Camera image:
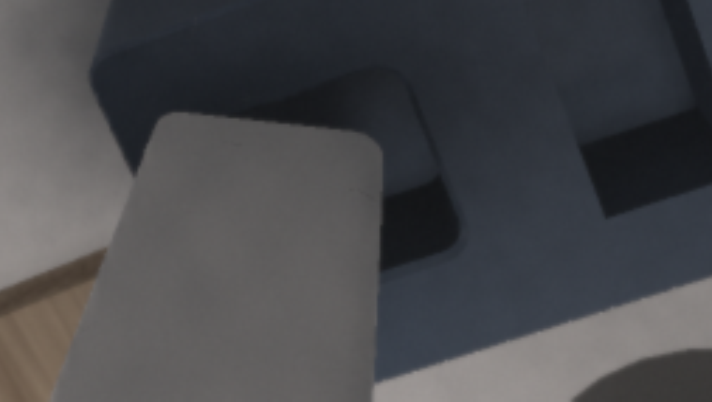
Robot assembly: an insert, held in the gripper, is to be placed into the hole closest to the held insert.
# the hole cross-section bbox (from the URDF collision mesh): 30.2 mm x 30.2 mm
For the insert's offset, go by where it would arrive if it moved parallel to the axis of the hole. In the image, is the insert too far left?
Yes
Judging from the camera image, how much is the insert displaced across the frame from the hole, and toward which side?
9 mm toward the left
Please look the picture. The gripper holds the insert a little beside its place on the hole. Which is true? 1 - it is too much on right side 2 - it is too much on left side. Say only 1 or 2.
2
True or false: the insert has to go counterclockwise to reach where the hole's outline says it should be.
True.
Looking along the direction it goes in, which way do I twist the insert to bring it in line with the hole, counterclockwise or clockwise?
Twist it 22° counterclockwise.
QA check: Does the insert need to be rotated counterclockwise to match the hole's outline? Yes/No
Yes
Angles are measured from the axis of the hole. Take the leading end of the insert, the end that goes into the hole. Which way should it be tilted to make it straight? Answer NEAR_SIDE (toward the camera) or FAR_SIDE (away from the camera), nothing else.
FAR_SIDE
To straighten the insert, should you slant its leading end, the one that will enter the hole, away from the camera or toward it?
away
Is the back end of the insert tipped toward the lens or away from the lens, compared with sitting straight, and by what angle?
Away from the lens, 3°
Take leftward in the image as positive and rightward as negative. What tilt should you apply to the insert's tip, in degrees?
9°
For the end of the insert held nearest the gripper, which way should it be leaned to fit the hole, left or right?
right
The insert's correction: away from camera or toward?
Away from the camera.
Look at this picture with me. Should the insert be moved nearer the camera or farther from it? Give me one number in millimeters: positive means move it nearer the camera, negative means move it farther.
-2 mm
